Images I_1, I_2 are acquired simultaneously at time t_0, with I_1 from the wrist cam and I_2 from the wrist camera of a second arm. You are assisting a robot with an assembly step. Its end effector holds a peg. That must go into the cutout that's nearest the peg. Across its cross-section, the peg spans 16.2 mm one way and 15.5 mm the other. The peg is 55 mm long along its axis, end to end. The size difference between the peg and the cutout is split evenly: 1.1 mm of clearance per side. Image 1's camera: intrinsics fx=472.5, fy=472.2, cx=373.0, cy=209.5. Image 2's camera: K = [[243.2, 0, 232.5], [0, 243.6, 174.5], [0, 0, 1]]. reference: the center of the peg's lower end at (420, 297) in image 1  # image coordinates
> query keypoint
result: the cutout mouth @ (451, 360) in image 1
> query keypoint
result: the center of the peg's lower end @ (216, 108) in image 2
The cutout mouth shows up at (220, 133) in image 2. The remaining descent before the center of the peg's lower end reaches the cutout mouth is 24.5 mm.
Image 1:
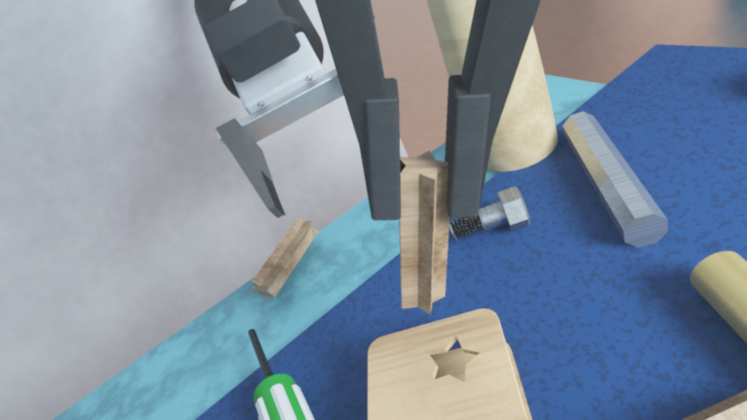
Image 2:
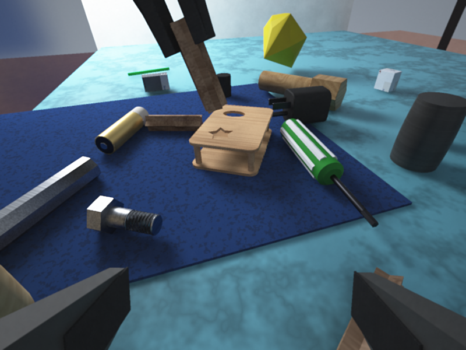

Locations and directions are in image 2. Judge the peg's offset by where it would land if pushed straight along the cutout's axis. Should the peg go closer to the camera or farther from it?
Farther
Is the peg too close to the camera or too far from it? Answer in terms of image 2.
Too close
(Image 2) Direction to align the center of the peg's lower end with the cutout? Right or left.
Right
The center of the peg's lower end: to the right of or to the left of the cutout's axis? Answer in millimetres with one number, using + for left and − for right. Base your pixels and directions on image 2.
1.7
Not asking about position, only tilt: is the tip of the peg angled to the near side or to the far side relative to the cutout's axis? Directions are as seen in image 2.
Near side
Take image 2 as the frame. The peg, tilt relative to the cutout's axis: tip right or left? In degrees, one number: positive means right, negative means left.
19
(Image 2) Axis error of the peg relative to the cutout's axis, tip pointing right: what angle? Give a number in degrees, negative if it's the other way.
19
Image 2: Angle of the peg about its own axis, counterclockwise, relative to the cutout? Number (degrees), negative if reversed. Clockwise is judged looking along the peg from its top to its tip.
-1
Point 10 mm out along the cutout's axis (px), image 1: (443, 343)
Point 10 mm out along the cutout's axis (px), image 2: (219, 121)
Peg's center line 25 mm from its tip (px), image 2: (201, 71)
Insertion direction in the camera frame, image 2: [0.03, 0.80, 0.60]
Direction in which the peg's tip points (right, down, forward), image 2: [0.35, 0.81, 0.48]
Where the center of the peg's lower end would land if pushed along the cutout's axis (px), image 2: (218, 140)
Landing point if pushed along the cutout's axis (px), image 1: (442, 338)
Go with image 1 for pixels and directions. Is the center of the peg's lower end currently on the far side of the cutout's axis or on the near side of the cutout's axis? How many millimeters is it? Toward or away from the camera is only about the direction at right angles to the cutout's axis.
10.8 mm to the far side
